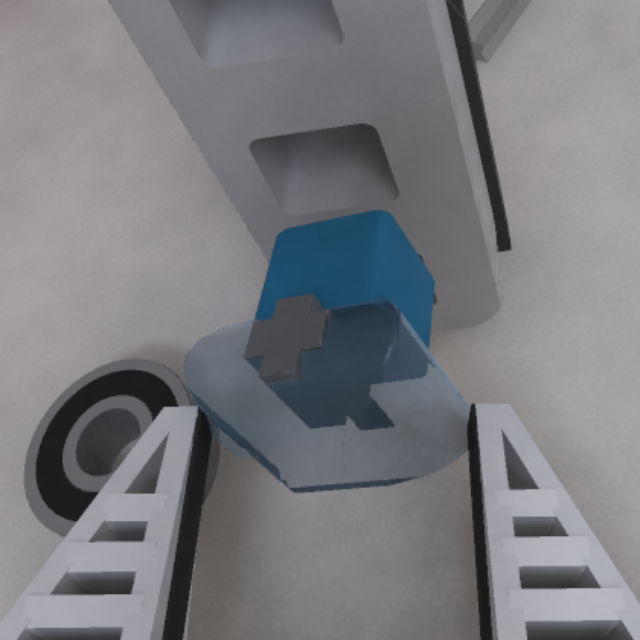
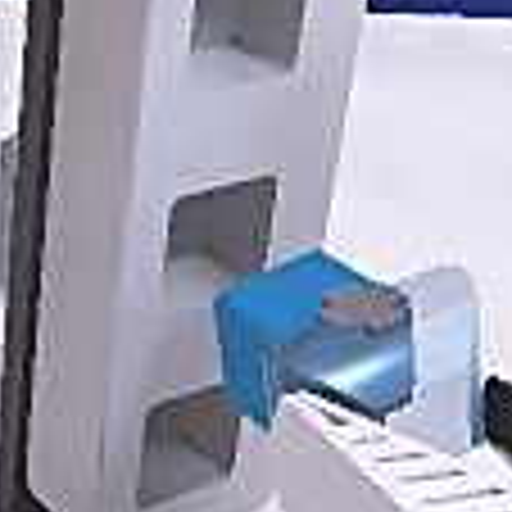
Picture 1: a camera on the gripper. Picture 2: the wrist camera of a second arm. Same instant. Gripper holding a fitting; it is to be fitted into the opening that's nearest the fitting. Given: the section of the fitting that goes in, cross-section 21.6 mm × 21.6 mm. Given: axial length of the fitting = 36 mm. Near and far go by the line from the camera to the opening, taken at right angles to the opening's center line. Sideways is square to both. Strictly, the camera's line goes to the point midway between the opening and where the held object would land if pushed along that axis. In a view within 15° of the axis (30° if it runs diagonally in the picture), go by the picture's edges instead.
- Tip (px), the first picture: [357, 256]
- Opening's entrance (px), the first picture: [326, 171]
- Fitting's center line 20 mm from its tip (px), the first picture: [339, 361]
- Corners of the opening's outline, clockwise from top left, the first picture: [244, 140], [374, 121], [402, 200], [285, 216]
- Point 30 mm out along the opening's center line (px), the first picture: [316, 331]
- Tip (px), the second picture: [272, 325]
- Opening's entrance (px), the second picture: [218, 245]
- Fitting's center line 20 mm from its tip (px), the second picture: [351, 379]
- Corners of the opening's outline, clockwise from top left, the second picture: [171, 198], [279, 171], [261, 289], [156, 320]
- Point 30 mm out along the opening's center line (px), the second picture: [346, 333]
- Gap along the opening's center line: 11 mm
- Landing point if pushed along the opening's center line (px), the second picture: [227, 293]
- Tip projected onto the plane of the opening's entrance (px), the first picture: [359, 201]
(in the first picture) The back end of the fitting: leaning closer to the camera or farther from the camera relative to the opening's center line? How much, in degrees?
4° closer
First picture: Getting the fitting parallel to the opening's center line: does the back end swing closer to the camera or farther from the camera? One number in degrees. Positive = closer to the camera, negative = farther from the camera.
-4
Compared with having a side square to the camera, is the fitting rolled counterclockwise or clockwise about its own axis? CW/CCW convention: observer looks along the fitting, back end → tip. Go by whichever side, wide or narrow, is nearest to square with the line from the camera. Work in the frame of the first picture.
Counterclockwise
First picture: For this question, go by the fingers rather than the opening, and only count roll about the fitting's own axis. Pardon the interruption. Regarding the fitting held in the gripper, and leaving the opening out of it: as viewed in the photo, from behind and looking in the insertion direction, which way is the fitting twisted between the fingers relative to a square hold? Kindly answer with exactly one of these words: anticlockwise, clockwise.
anticlockwise
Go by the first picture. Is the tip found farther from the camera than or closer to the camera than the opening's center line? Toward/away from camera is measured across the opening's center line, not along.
Farther
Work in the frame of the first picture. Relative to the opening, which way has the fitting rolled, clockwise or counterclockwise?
Counterclockwise
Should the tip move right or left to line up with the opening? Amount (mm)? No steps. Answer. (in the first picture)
6 mm left
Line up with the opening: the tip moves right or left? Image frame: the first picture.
Left
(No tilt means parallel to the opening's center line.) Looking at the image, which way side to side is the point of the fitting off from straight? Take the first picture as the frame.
Right
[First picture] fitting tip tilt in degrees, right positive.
7
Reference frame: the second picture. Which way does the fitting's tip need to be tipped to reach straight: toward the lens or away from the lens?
Toward the lens, by 8°.
